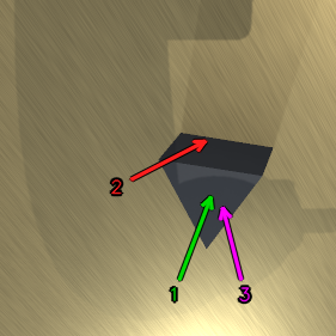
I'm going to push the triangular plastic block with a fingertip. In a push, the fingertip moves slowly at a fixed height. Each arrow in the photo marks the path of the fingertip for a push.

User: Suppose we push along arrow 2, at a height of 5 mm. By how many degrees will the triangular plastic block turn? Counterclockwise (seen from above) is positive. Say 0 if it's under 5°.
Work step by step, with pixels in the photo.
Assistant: The push goes from (132, 179) to (204, 141).
In the photo, it goes mostly right.
The center of mass is at (218, 180). Projected to the push's height, it's at (223, 170).
The push's line passes above the center of mass.
Pushing right, above the center of mass, turns it clockwise.
Answer: -51
